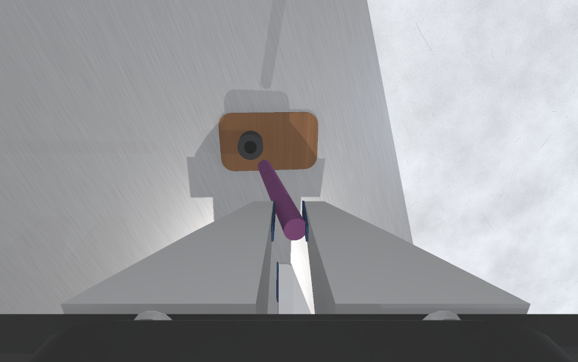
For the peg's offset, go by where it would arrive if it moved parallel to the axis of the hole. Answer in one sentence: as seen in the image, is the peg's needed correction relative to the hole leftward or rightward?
Its needed correction is leftward.
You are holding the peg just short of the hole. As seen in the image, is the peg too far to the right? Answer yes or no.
Yes
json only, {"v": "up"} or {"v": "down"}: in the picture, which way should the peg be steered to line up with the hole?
{"v": "up"}
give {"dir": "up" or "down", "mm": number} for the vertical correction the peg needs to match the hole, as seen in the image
{"dir": "up", "mm": 4.5}
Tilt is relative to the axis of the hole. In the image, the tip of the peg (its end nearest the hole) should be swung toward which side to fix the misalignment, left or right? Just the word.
right
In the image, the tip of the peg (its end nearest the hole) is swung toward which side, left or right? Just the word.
left
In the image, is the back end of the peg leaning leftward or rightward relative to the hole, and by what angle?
Rightward, 6°
